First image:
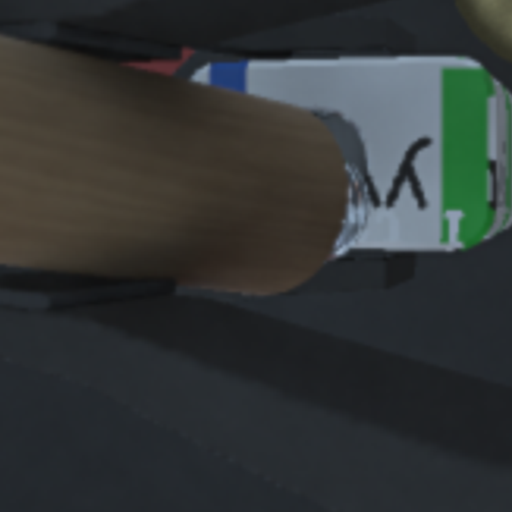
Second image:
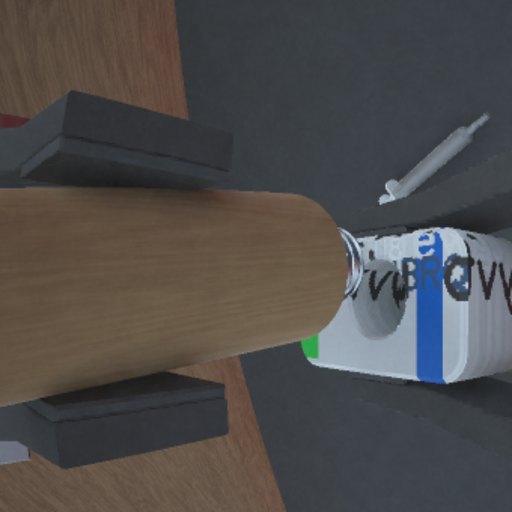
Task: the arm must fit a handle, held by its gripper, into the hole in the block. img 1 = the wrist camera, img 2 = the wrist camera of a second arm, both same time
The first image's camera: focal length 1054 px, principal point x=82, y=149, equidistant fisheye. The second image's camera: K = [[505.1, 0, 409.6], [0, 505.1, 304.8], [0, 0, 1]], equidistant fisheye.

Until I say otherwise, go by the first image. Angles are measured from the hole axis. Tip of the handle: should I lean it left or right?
Left.
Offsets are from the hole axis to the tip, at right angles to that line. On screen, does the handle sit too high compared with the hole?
No
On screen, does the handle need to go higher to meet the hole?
Yes
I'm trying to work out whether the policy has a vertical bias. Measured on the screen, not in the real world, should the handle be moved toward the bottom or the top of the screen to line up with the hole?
Top
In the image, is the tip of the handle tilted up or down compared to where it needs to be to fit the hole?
down
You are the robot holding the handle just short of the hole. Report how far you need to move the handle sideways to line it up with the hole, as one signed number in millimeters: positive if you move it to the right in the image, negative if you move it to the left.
-3.9 mm
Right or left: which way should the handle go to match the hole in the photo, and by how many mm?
Left, 3.9 mm
